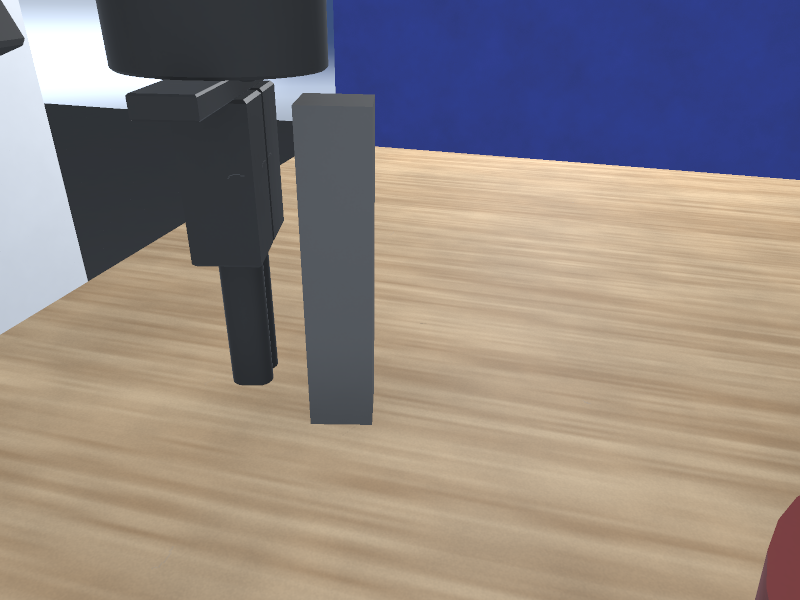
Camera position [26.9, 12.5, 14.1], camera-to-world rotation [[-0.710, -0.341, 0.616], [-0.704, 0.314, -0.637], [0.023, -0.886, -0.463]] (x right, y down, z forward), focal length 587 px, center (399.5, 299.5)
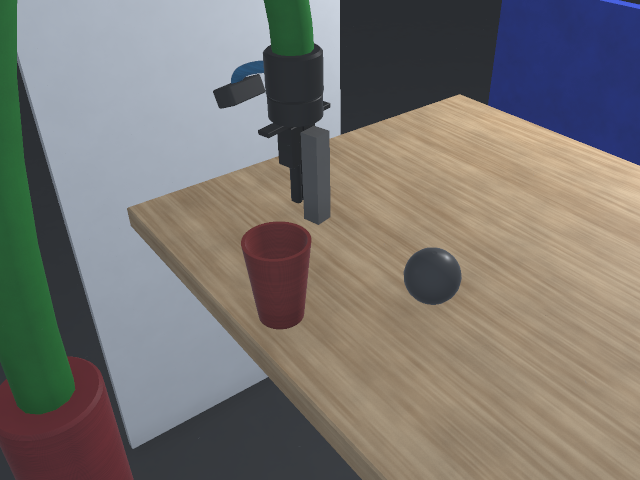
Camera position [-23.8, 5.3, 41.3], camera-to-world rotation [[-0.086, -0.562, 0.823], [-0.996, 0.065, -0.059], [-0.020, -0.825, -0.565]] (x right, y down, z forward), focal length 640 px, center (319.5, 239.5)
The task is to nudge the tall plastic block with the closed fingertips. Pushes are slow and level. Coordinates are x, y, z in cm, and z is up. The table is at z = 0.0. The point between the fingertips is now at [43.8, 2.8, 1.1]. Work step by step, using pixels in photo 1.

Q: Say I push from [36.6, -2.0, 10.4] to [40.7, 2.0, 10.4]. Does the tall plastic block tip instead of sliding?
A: Center of mass: [340, 272]
Path: [510, 140] to [310, 135]
The push is 10.4 cm up, and the edge of the base is 1.3 cm past the center of mass.
Tipping takes table friction over about 0.1, and most tables have more.
Answer: Yes.
